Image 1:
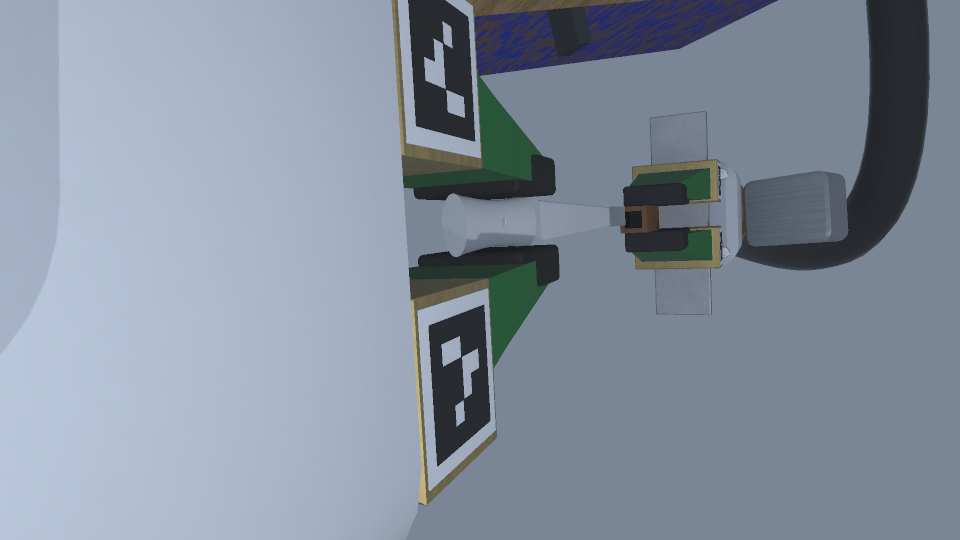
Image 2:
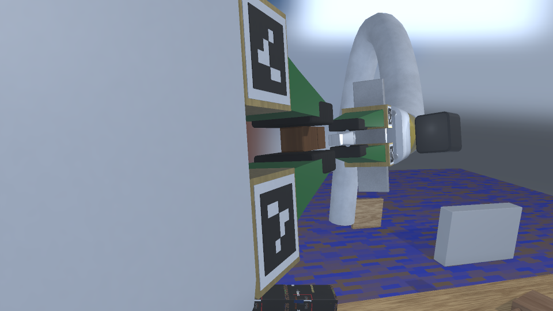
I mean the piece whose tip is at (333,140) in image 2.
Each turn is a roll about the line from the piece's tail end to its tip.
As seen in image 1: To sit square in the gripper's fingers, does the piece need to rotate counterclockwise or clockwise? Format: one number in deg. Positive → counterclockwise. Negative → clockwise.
0.0
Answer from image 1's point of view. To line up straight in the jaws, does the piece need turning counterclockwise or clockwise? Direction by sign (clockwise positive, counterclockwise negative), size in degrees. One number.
0.0
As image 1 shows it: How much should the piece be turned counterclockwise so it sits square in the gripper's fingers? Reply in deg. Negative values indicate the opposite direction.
0.0
